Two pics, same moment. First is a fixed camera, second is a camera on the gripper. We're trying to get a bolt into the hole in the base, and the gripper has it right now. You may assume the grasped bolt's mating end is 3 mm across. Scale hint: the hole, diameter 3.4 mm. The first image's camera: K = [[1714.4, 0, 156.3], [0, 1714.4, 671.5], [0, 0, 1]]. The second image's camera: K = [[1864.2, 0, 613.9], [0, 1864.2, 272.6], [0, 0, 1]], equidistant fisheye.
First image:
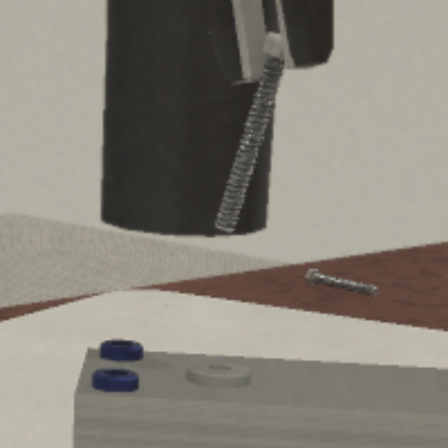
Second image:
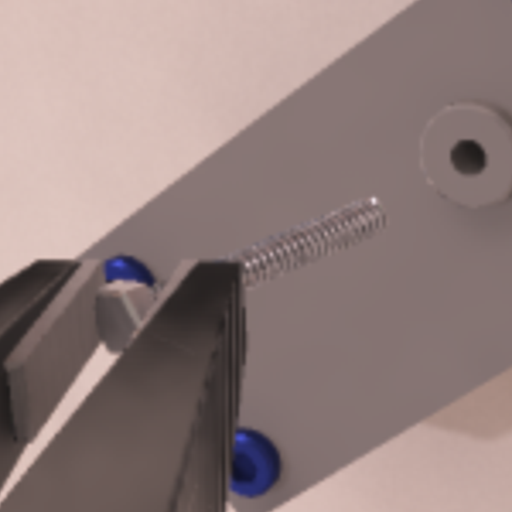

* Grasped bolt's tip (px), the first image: (224, 227)
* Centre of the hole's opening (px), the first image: (219, 367)
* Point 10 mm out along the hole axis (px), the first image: (224, 299)
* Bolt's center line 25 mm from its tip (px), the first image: (278, 53)
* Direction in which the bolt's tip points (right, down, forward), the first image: [-0.27, 0.81, 0.52]
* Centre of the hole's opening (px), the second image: (468, 157)
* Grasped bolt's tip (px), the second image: (373, 215)
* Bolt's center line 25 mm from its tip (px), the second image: (136, 315)
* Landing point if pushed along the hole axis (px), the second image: (468, 143)
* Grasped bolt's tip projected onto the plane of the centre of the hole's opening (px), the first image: (214, 368)

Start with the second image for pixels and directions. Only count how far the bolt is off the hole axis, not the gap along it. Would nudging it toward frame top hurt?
Yes

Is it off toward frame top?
Yes

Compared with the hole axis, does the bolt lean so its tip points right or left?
Right

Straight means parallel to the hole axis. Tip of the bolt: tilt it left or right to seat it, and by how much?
Left by 16°
